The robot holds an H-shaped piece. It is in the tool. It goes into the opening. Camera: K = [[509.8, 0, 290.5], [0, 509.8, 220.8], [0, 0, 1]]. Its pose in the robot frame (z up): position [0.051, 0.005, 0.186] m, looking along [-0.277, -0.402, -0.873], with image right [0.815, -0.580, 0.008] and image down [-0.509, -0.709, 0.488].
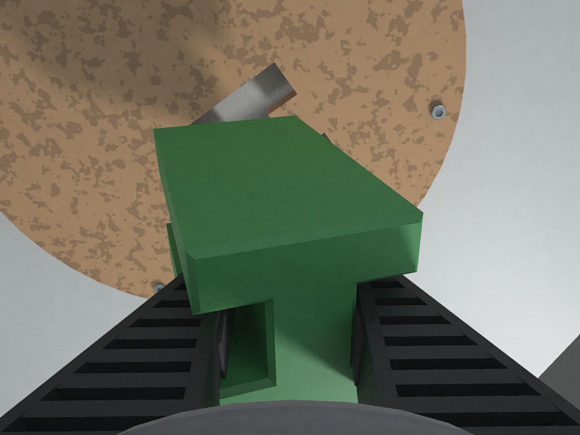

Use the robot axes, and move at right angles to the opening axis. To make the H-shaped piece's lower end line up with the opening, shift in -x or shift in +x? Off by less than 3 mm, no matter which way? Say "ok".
+x
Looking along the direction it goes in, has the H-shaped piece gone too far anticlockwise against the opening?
No
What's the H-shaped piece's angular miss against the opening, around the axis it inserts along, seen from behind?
35 degrees clockwise
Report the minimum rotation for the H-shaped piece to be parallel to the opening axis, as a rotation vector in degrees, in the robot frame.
[-7, -16, 0]
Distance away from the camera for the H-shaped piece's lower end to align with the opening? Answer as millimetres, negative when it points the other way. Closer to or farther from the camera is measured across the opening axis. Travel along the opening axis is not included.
-3.9
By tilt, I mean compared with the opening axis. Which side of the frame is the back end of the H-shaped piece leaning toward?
Right
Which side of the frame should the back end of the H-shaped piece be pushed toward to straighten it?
Left
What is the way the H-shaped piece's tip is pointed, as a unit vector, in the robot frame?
[-0.27, 0.12, -0.95]
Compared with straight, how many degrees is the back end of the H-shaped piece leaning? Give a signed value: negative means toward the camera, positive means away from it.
-7°
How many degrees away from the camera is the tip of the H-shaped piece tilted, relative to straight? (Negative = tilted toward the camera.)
7°
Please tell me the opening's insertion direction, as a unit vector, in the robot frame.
[0.00, 0.00, -1.00]
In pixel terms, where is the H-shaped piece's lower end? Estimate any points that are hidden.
[230, 187]
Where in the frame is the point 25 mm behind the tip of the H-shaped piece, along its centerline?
[249, 221]
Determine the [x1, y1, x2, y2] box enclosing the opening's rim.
[179, 70, 341, 214]
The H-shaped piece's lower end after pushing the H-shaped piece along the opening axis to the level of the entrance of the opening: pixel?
[238, 154]
